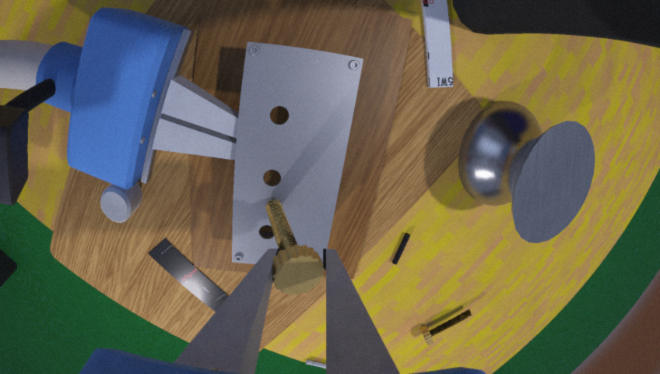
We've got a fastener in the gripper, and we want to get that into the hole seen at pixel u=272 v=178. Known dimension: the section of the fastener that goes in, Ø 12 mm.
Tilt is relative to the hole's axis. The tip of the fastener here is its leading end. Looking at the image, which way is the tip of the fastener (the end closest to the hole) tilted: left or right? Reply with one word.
left
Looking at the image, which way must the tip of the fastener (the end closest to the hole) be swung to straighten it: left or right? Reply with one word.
right
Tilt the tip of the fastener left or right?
Right
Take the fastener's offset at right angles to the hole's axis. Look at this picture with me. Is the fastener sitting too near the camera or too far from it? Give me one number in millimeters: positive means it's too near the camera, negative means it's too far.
-20.6 mm
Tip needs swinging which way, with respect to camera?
Away from the camera.
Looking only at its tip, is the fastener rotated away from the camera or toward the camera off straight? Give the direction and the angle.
Toward the camera, 3°
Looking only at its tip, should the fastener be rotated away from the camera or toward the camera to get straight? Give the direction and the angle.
Away from the camera, 3°
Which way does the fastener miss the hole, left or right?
right
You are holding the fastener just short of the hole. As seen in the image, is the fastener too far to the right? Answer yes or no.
Yes
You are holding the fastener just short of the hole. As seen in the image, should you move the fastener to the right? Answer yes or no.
No
